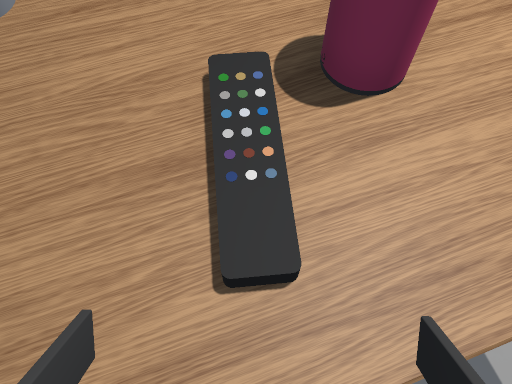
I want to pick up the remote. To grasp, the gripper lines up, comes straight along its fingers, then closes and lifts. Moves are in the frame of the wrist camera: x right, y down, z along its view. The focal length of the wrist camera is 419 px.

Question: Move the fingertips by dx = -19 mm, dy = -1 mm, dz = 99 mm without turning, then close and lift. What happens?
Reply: It's held firmly, and lifts cleanly.

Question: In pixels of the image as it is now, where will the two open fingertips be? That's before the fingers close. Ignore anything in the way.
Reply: [129, 270] and [314, 274]

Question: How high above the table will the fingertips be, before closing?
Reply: 10 mm

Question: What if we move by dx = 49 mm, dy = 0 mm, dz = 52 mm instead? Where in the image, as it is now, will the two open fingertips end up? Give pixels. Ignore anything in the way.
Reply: [250, 294] and [483, 298]
